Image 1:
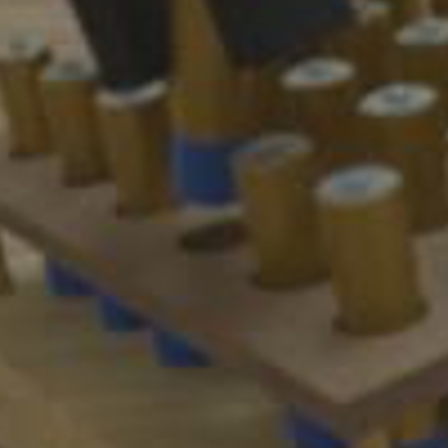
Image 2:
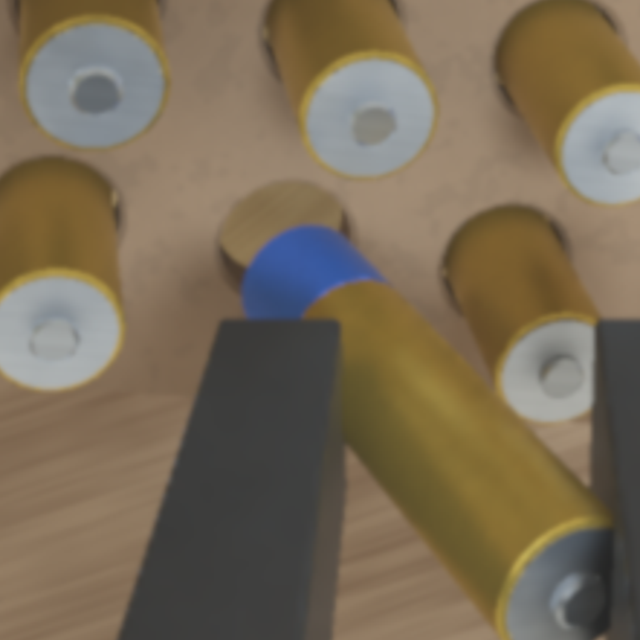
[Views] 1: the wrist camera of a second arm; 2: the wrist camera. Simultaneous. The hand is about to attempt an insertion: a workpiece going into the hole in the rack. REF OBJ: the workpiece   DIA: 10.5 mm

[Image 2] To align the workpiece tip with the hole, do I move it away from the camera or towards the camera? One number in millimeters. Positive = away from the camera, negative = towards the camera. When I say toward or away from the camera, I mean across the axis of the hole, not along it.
0
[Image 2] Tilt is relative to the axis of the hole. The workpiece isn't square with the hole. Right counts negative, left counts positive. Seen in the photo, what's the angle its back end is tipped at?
-15°
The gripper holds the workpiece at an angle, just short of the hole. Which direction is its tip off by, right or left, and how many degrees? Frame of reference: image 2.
Left, 15 degrees
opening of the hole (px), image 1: (221, 233)
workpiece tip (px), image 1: (213, 189)
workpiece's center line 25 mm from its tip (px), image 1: (210, 28)
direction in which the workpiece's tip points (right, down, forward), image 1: [-0.04, 0.84, 0.54]
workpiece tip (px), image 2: (298, 280)
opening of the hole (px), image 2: (286, 244)
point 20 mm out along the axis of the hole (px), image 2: (322, 371)
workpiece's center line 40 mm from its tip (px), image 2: (540, 557)
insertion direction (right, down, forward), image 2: [-0.23, -0.37, 0.90]
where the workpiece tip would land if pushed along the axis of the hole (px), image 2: (288, 241)
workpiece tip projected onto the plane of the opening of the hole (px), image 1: (223, 233)
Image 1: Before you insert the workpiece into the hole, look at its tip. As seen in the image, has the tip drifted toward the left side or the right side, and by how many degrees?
The left side, 10 degrees
